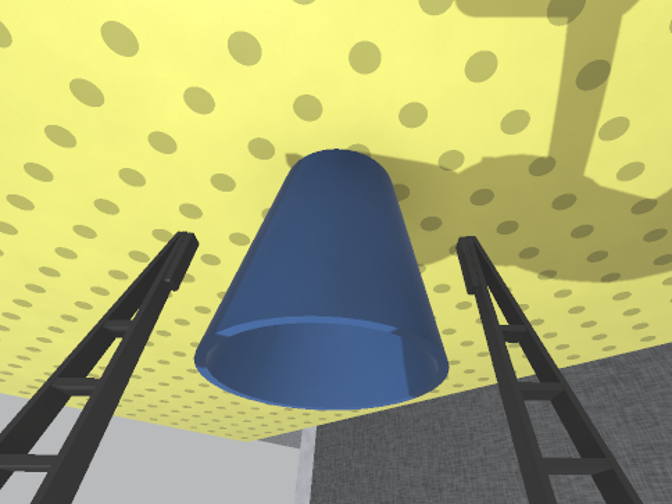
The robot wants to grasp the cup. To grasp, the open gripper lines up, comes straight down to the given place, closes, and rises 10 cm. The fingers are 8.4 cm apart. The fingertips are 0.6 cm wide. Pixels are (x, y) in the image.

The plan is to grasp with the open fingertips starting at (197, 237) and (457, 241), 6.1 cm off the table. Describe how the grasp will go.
It slips out as the fingers close.
